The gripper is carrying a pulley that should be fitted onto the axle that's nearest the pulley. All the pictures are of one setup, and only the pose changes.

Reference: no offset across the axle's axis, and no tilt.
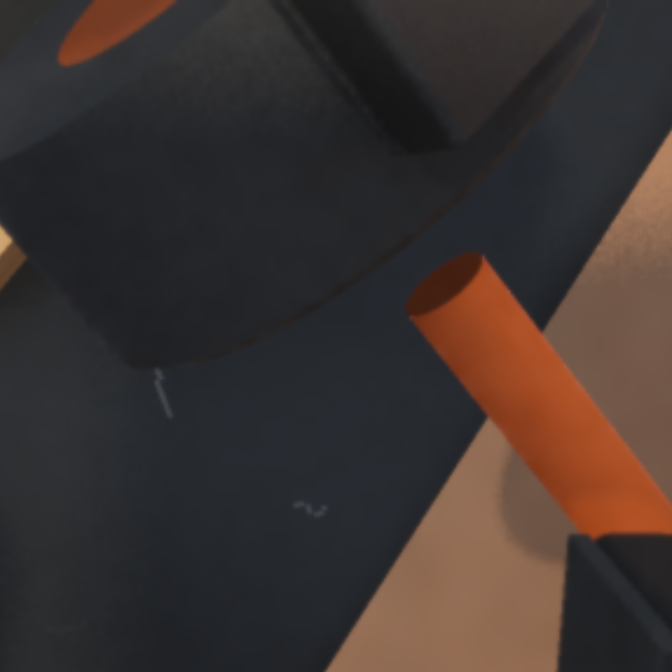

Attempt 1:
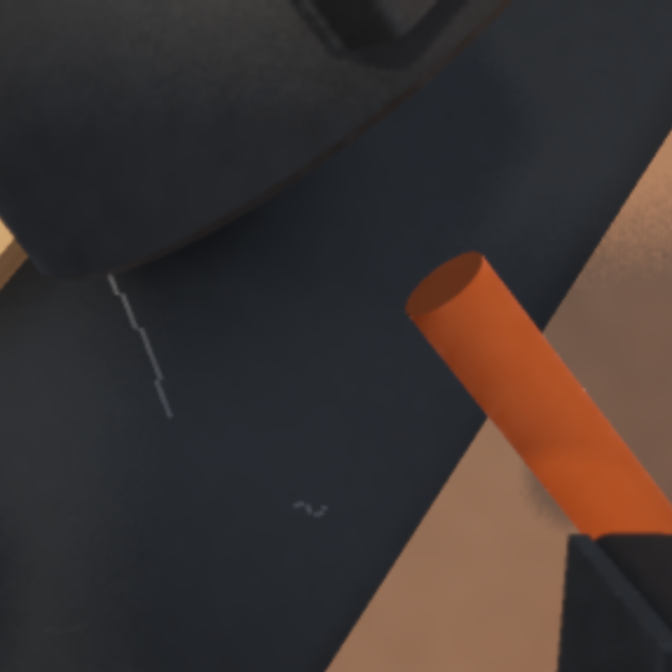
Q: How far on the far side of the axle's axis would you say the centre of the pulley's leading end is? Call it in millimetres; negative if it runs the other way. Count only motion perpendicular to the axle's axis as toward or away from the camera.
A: -3.6

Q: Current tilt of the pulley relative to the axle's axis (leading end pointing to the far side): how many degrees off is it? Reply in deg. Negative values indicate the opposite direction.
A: -1.1

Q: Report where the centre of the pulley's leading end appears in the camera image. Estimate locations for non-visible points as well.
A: [295, 80]

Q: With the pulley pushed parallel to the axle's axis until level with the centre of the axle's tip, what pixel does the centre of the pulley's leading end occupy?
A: [460, 294]

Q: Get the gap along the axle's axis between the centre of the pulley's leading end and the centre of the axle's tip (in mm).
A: 20.1 mm

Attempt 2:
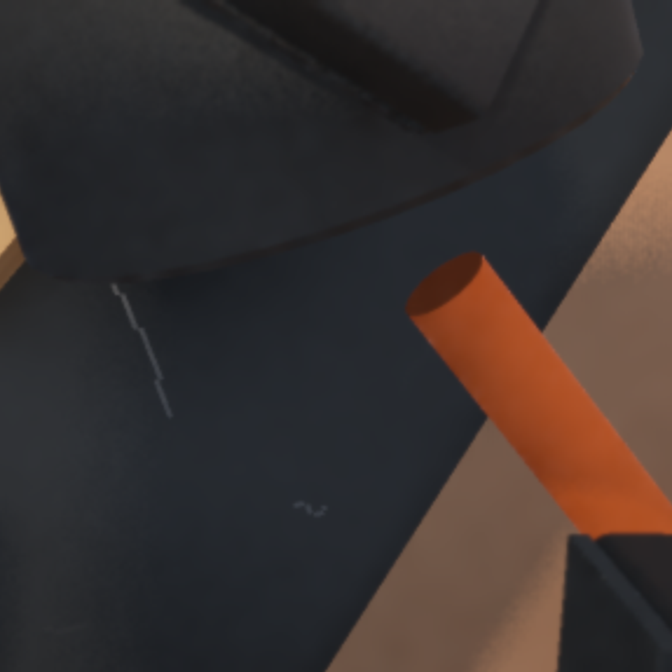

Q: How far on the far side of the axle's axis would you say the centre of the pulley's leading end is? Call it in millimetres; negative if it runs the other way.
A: -5.7

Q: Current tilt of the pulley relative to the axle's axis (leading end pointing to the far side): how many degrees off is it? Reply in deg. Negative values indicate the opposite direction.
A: -3.4

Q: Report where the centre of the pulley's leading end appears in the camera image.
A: [325, 157]

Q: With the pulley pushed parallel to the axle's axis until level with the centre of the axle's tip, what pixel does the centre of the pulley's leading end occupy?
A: [449, 316]

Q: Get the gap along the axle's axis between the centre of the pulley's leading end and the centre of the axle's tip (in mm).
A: 15.1 mm

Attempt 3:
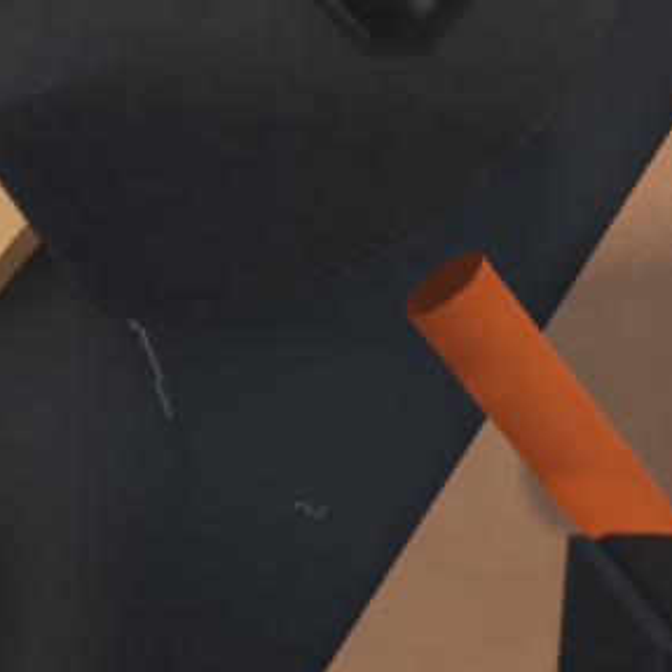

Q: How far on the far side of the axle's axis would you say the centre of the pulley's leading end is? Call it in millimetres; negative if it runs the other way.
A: -0.8

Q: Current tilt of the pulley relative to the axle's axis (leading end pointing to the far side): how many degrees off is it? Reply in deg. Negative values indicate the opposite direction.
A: 8.2

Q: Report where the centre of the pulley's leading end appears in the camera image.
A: [332, 117]

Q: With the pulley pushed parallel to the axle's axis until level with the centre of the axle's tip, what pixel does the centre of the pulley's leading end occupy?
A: [457, 278]

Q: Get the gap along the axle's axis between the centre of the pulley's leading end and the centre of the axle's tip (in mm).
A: 15.5 mm

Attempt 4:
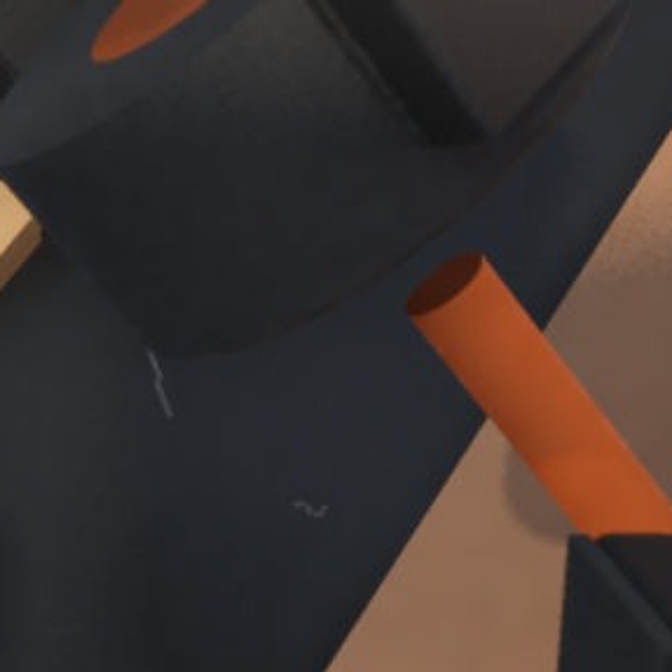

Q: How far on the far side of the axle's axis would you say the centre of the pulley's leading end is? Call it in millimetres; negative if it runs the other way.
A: 3.1

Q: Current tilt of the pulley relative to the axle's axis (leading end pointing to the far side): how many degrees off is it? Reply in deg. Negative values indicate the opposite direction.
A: 0.0

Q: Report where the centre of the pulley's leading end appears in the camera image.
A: [377, 157]

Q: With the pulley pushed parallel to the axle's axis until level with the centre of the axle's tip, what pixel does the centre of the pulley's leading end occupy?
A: [453, 257]

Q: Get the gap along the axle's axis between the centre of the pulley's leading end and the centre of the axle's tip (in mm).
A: 9.9 mm

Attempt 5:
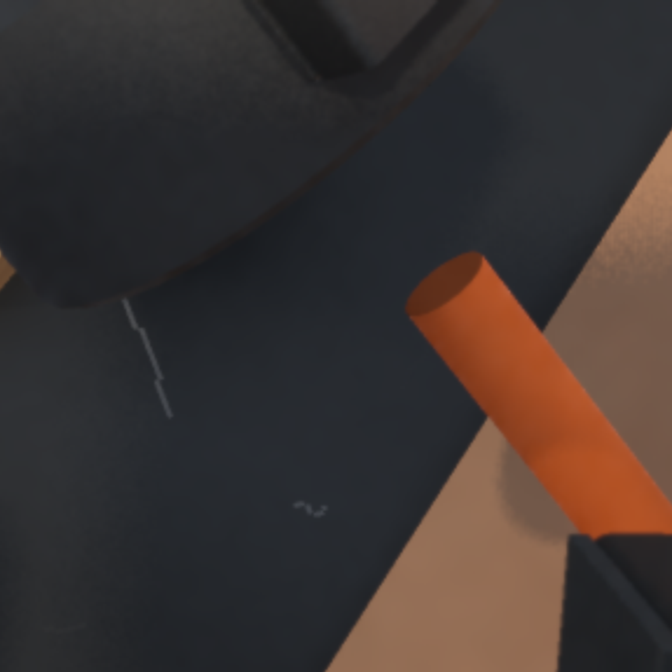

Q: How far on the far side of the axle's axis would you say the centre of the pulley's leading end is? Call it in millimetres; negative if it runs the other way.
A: -0.7

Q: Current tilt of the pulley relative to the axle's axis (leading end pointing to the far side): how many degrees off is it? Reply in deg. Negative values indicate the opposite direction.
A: -0.1

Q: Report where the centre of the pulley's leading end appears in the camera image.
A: [280, 100]

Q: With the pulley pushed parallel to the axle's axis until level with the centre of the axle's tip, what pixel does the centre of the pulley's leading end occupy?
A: [433, 296]

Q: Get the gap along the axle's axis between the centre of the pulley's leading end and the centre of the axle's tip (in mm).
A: 18.9 mm

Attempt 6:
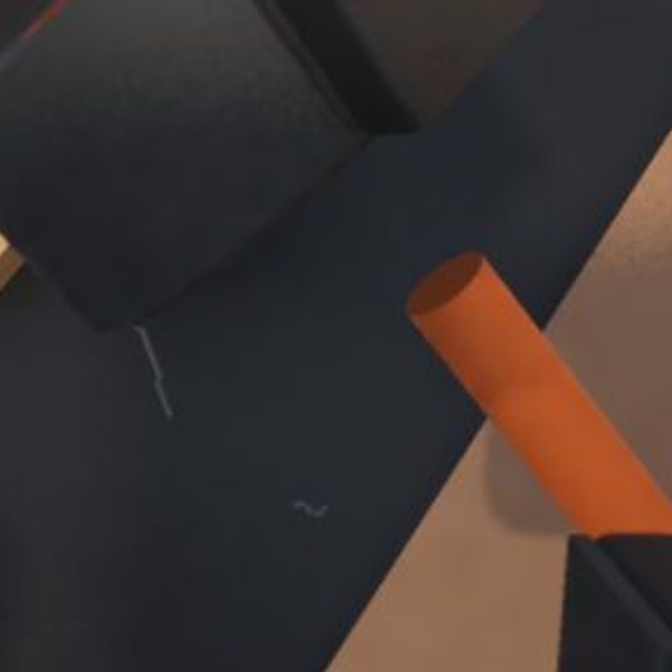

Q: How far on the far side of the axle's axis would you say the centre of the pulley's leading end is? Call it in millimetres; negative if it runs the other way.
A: 3.9

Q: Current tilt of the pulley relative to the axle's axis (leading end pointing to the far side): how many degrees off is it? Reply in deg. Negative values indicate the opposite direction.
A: -7.4

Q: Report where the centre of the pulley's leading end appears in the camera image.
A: [313, 128]

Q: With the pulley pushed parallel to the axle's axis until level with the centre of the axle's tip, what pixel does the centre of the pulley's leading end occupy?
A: [426, 273]

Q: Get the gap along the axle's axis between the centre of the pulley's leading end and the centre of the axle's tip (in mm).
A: 14.5 mm

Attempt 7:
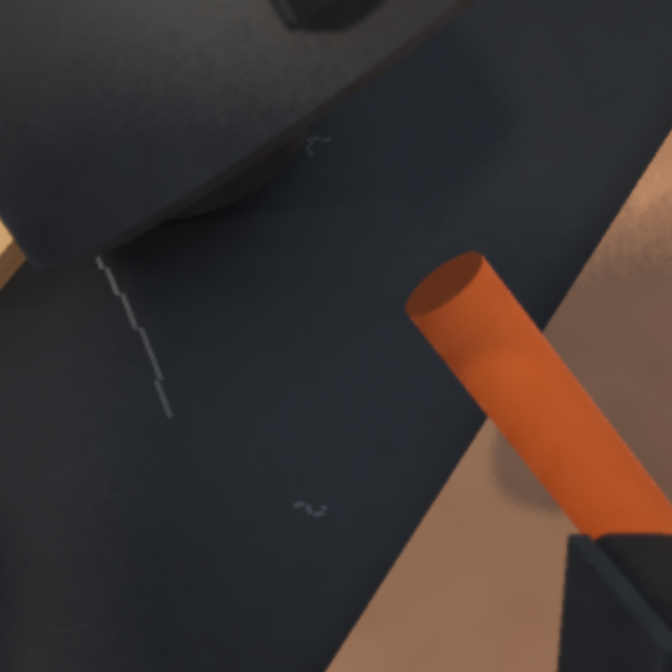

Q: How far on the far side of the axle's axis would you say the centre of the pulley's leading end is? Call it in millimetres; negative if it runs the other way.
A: 2.8

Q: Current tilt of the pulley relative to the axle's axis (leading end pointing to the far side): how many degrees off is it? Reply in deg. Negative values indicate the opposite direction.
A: -9.3

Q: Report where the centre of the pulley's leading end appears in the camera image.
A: [286, 100]

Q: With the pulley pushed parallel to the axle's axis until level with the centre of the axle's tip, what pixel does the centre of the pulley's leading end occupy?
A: [426, 280]

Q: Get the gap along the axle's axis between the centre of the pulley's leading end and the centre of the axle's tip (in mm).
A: 17.6 mm
